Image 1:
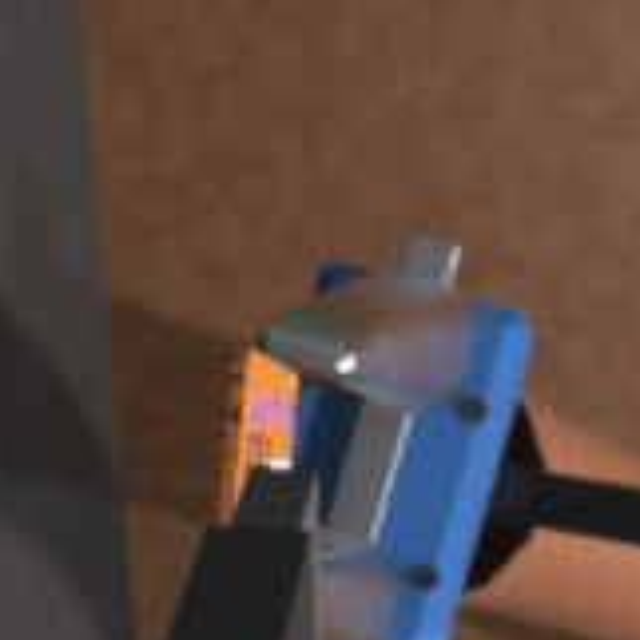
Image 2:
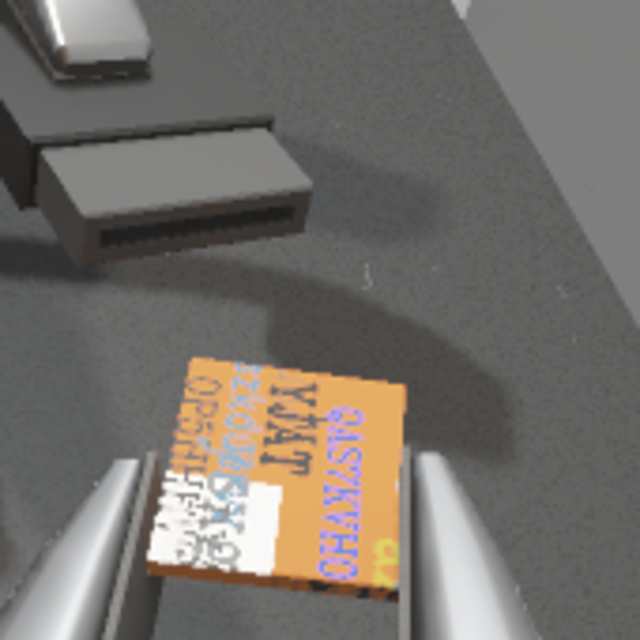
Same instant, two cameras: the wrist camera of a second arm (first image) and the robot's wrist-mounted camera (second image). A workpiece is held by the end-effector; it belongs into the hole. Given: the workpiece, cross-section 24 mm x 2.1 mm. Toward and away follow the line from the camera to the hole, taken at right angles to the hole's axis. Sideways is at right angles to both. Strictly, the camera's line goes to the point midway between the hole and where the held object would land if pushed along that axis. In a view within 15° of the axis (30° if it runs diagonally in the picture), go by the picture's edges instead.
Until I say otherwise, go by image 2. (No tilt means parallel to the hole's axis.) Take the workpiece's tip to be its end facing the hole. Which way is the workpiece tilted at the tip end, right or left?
Right
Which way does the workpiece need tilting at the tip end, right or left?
Left
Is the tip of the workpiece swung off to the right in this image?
Yes.
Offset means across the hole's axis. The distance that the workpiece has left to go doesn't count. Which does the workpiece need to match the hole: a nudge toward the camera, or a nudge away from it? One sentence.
It needs a nudge toward the camera.
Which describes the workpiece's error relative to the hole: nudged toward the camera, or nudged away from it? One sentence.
It's nudged away from the camera.
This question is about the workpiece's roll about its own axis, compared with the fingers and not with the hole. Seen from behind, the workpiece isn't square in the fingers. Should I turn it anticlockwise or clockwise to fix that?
anticlockwise
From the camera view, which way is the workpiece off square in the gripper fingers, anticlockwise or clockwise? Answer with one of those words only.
clockwise
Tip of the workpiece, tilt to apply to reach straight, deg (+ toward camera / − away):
22°
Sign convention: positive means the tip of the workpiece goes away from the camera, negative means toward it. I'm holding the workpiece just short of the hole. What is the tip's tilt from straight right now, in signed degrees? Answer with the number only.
22
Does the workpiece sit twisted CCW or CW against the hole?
It sits twisted 2° CCW.
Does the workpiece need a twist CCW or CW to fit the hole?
It needs a 2° twist CW.
